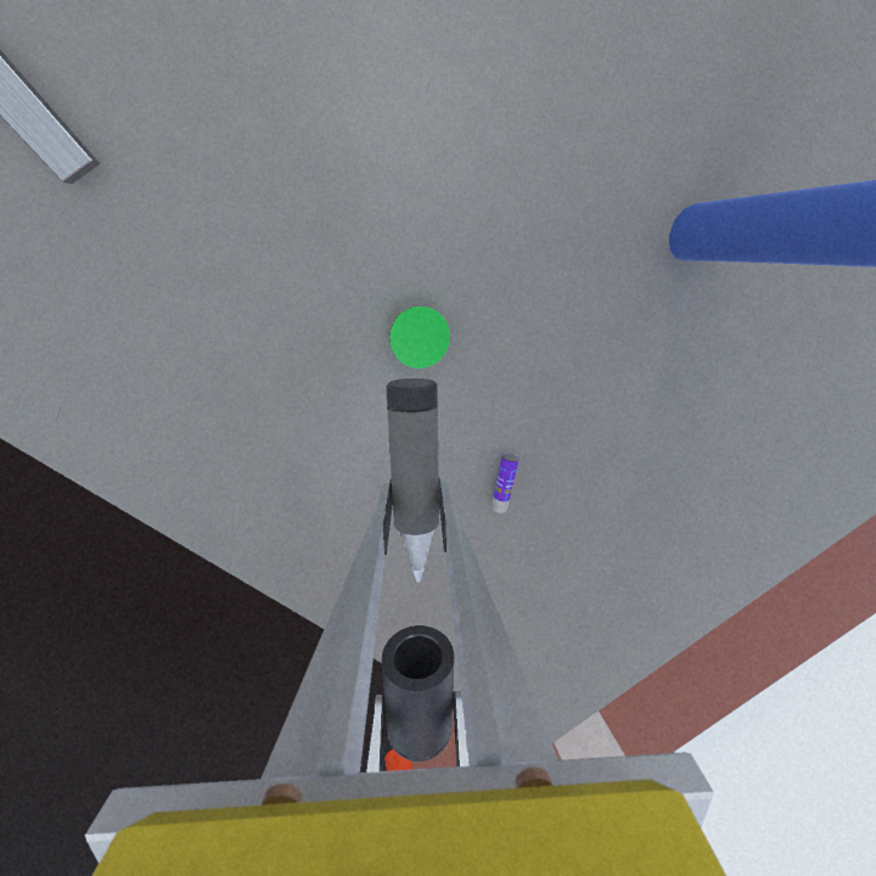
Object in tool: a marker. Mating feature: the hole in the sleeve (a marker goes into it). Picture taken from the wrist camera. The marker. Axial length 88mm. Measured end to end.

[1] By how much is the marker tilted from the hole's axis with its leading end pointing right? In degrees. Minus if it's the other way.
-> 1

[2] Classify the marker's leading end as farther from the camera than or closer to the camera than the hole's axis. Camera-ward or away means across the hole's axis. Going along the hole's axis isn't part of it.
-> Farther

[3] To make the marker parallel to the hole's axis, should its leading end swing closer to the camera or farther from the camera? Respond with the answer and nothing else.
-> Farther

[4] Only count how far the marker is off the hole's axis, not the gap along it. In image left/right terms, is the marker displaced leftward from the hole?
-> No

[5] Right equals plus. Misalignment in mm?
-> 0.9 mm
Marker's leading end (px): [418, 580]
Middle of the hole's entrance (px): [418, 655]
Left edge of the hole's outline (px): [394, 656]
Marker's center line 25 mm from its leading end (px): [416, 531]
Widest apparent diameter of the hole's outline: 47 px
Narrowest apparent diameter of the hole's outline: 42 px
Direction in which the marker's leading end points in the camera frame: [0.01, 0.94, 0.34]

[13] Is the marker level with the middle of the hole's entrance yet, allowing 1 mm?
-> No
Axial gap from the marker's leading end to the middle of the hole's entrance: 25.3 mm
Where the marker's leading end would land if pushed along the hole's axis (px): [419, 623]
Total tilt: 3°
